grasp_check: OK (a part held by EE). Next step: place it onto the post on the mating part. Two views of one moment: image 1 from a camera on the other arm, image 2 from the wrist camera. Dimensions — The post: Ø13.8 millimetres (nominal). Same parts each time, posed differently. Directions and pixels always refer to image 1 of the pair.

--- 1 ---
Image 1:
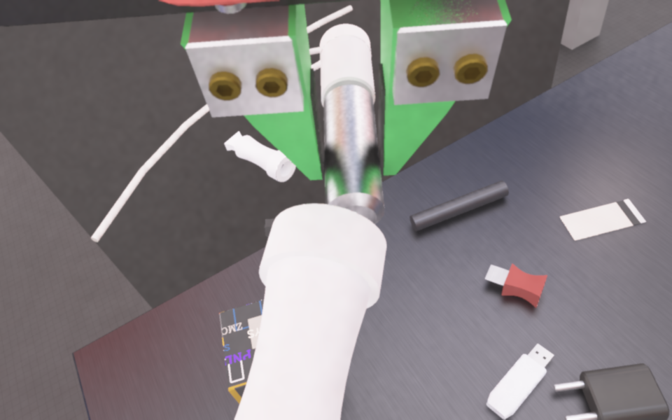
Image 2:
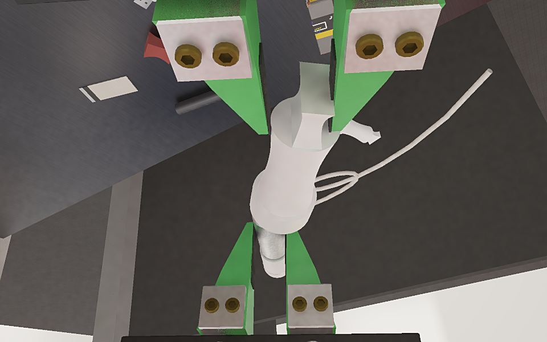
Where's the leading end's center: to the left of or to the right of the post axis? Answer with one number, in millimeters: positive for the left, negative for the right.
6.1
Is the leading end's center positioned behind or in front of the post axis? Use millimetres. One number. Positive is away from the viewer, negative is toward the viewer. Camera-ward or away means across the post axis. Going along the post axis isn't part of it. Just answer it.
-0.2
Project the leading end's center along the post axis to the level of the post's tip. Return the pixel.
x=328, y=219

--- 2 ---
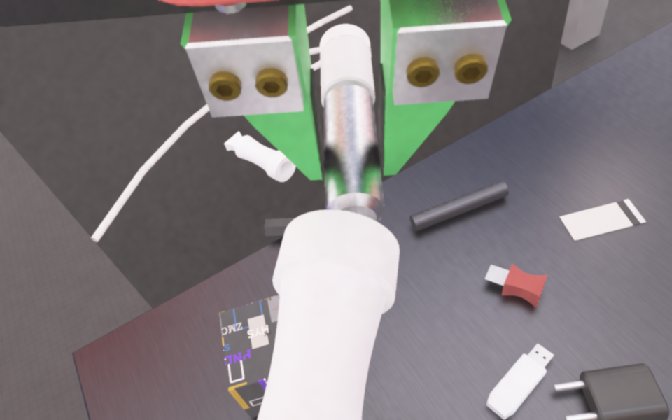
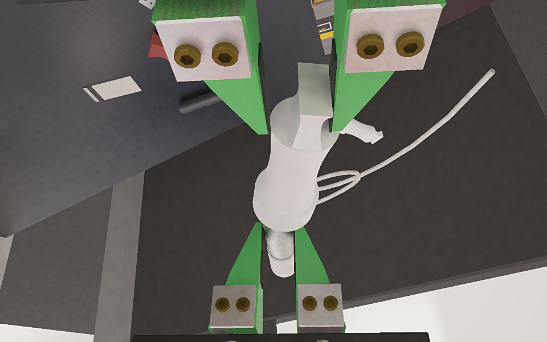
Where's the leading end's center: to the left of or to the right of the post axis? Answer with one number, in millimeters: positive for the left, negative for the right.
3.4
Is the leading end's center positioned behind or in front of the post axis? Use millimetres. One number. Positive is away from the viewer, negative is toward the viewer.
0.3
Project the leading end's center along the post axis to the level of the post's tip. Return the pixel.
x=340, y=220

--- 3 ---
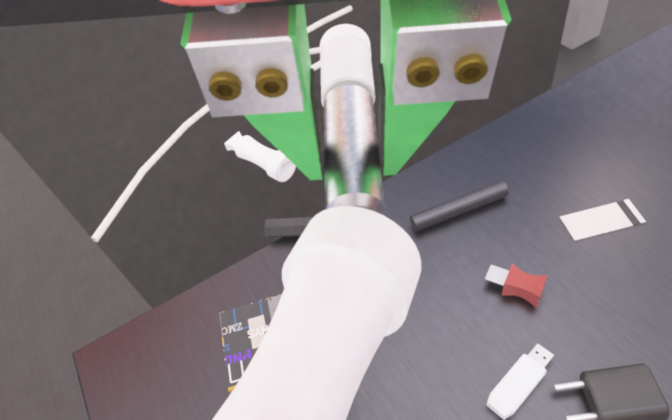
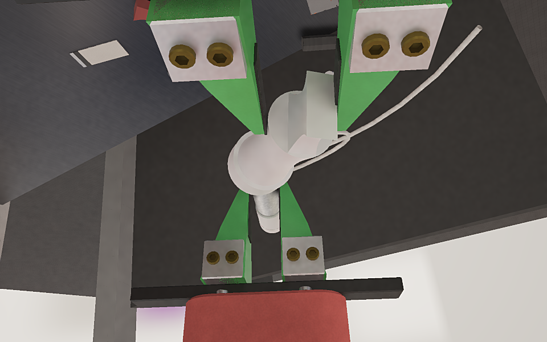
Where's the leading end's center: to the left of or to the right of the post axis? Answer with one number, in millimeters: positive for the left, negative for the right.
-0.8
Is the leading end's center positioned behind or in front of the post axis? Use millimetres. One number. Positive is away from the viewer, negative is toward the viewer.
-3.4
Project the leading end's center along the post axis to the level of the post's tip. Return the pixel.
x=358, y=209
